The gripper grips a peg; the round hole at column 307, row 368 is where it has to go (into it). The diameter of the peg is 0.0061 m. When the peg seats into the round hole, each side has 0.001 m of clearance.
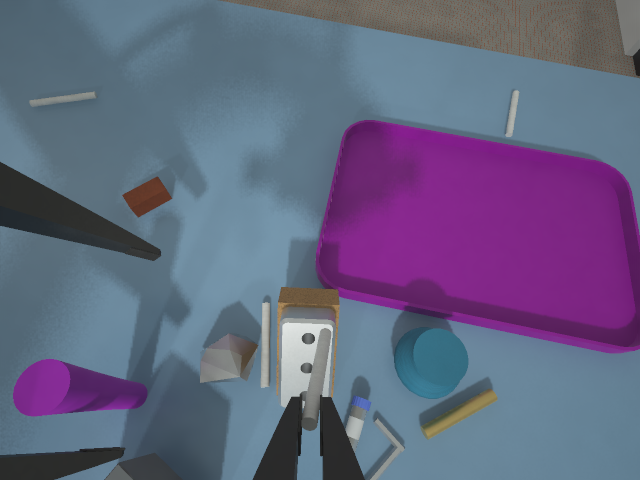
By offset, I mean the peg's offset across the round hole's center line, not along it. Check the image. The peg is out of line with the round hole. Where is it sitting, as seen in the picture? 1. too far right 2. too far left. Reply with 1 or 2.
1
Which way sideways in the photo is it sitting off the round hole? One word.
right
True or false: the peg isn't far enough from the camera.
True
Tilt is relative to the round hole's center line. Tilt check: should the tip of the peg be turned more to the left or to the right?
left
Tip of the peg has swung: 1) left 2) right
2
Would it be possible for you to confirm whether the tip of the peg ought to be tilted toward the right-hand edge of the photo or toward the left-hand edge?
It ought to be tilted toward the left-hand edge.
